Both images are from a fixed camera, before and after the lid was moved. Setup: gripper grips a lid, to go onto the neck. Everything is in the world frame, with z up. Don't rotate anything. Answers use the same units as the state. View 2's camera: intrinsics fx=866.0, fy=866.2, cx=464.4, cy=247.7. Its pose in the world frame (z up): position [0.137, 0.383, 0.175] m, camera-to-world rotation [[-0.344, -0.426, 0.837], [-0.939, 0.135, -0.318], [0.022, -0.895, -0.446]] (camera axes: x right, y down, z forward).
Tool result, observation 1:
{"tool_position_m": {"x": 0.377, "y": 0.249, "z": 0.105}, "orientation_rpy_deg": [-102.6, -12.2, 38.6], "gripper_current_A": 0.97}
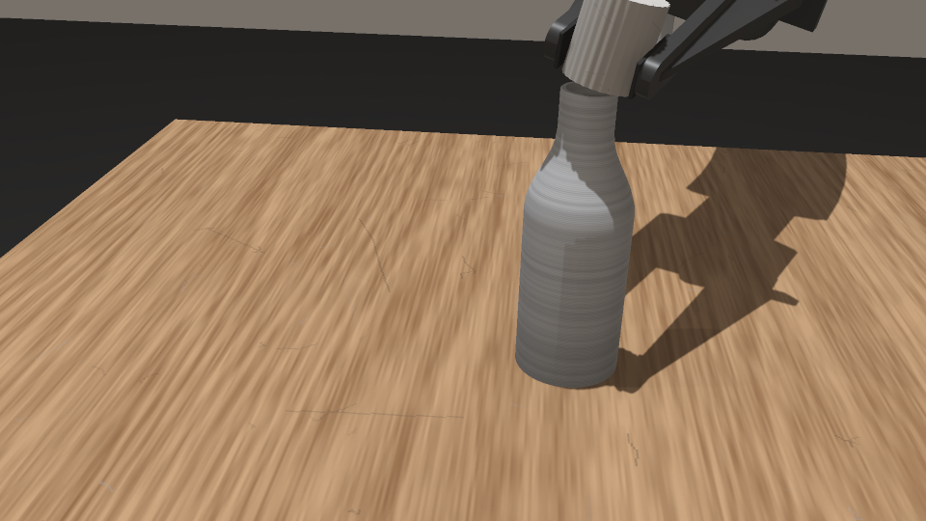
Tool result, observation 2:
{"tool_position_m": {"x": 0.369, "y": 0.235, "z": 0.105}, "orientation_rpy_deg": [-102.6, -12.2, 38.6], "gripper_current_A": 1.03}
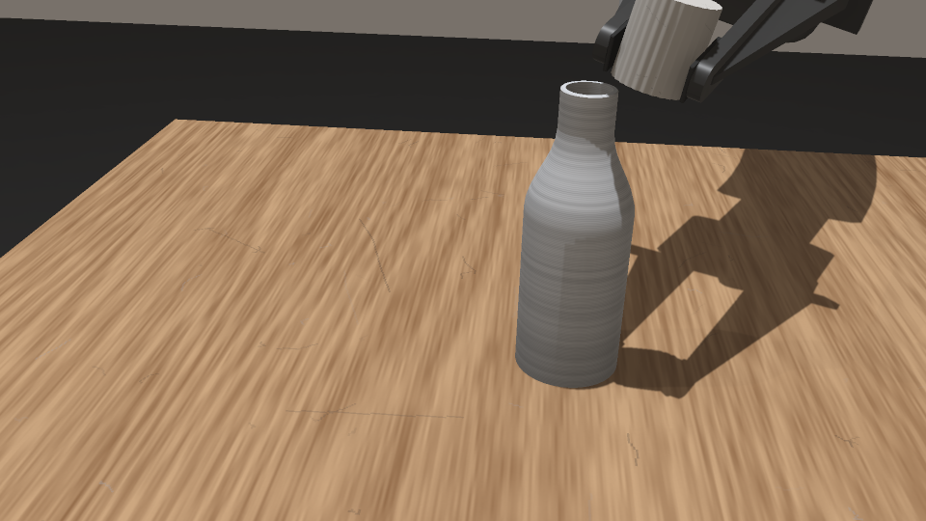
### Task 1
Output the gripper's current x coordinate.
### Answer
0.369

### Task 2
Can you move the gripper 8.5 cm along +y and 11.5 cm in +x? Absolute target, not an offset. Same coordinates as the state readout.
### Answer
{"x": 0.484, "y": 0.320, "z": 0.105}

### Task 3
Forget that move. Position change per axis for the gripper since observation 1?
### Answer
{"x": -0.008, "y": -0.014, "z": 0.000}
